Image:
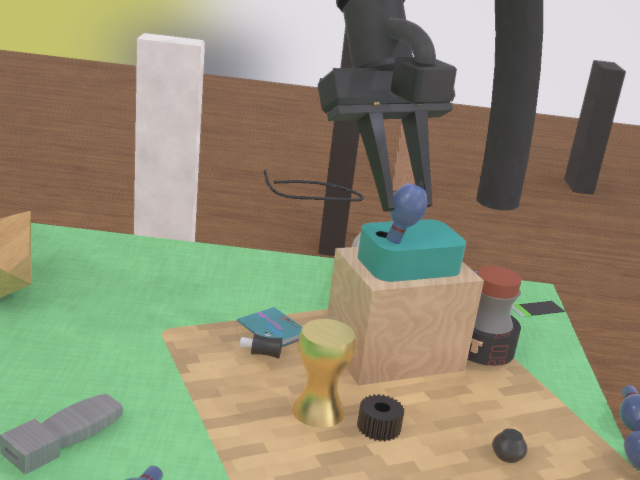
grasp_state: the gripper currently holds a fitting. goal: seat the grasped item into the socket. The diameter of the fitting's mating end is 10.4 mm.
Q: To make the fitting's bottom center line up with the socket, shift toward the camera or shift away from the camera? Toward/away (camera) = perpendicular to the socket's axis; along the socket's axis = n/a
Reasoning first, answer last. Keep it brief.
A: Bottom at (392, 240), socket at (383, 234)
Gap along the axis ≈ 1.6 mm
Pushed straight in, it lands at (392, 243)
Its miss has a component of 7.0 px toward the camera
Scale that way ≈ 0.58 px/mm
Offset = 7.0 / 0.58 = 12.1 mm
So: Away
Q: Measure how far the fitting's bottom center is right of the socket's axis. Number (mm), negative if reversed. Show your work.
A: Bottom at (392, 240), socket at (383, 234)
Gap along the axis ≈ 1.6 mm
Pushed straight in, it lands at (392, 243)
Its miss has a component of 10.6 px right
Scale that way ≈ 1.45 px/mm
Offset = 10.6 / 1.45 = 7.3 mm
So: 7.3
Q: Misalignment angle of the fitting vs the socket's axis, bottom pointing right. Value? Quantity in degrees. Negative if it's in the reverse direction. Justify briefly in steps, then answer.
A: Bottom at (392, 240)
30 mm back along its center line: (410, 201)
If it were straight, that would be at (399, 200)
The difference has a component of 10.8 px right
At about 1.49 px/mm, that's 10.8 / 1.49 = 7.2 mm
Its top leans asin(7.2 / 30) = 14° that way, so its bottom points left
So: -14
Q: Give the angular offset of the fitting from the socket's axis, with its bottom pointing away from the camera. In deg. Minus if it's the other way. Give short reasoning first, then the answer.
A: Bottom at (392, 240)
30 mm back along its center line: (410, 201)
If it were straight, that would be at (399, 200)
The difference has a component of 2.5 px away from the camera
At about 0.53 px/mm, that's 2.5 / 0.53 = 4.7 mm
Its top leans asin(4.7 / 30) = 9° that way, so its bottom points toward the camera
So: -9
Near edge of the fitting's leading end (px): (393, 242)
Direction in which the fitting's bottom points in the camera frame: [-0.36, 0.89, 0.28]
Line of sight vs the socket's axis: 67 degrees
